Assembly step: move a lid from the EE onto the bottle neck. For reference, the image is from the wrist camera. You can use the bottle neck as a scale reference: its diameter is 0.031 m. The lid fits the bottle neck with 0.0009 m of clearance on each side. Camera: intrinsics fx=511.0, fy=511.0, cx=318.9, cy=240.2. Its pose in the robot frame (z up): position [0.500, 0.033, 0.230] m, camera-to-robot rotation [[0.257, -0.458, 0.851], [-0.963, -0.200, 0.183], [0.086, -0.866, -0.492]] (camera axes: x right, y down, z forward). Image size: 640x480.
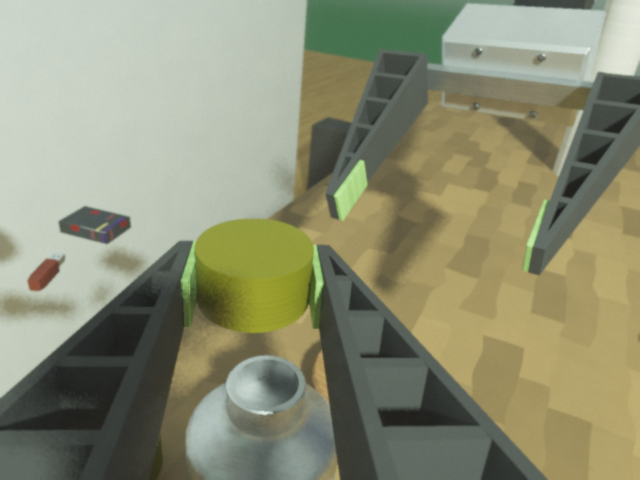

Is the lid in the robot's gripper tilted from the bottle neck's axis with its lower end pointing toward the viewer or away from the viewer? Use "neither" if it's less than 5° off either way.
neither
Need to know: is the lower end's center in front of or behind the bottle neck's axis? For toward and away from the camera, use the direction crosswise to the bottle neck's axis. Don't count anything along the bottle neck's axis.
In front
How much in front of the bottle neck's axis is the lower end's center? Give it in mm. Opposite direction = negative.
4.8
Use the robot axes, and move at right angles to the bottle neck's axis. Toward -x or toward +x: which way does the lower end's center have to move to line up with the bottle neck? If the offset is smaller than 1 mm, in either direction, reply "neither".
+x
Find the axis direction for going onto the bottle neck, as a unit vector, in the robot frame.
[0.00, 0.00, -1.00]
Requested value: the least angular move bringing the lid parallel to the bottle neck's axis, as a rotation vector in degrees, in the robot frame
[0, 0, 0]
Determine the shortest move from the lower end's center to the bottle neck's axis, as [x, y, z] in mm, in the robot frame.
[6.5, -3.9, 0.0]
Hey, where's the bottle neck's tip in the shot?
[266, 381]
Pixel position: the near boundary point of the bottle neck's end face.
[266, 411]
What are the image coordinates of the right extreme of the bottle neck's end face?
[304, 382]
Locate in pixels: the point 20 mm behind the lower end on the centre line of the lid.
[255, 246]
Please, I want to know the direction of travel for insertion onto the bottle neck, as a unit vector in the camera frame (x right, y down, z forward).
[-0.09, 0.87, 0.49]
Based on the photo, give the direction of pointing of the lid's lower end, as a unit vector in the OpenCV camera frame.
[-0.09, 0.87, 0.49]
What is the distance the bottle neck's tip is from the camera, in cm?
20.9 cm
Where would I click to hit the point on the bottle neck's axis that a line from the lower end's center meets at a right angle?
[271, 289]
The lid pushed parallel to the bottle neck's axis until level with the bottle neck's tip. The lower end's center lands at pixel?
[251, 391]
